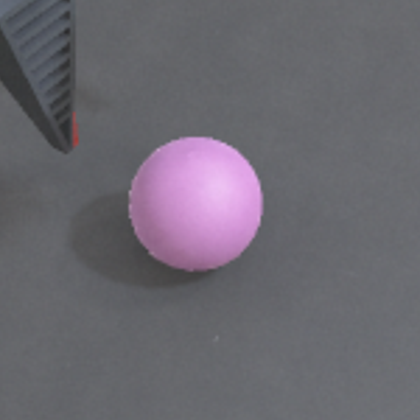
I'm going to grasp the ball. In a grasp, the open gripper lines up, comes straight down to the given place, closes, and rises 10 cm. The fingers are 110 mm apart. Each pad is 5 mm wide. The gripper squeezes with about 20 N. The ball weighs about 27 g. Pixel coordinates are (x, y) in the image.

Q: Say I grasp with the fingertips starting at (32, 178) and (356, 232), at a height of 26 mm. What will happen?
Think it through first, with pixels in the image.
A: Way in: clear.
The fingers overlap it by 18 mm from their tips.
Width at the pads: 42 mm
Once gripped, the pads press on it about 15° from head-on.
Weight: about 27 g
Center of mass: (195, 203), 4 mm horizontally from the middle of where it's gripped
The pads can hold that.
Answer: It's held firmly, and lifts cleanly.
